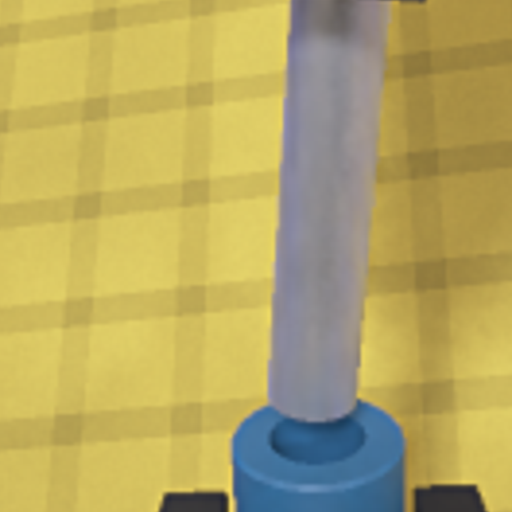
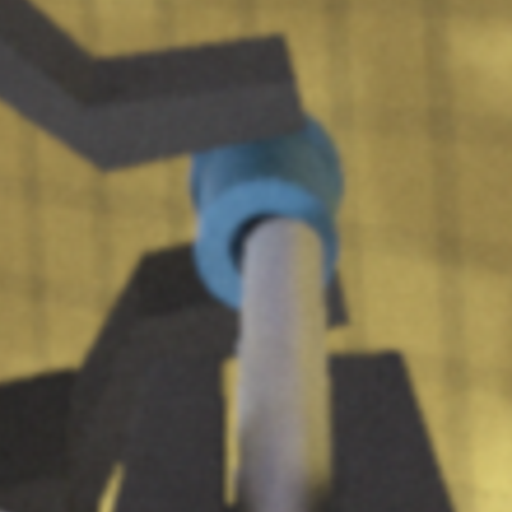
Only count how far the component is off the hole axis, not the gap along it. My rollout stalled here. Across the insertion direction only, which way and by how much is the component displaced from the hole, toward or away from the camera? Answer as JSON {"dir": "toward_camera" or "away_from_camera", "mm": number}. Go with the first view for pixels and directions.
{"dir": "away_from_camera", "mm": 1.8}

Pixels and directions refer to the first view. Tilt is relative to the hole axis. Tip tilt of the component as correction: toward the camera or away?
As correction, the tip should be tilted 3° toward the camera.

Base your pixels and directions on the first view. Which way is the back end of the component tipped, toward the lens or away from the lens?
Toward the lens

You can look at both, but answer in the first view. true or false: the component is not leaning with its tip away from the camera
false

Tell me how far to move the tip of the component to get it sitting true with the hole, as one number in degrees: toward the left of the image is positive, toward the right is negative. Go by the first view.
-5°
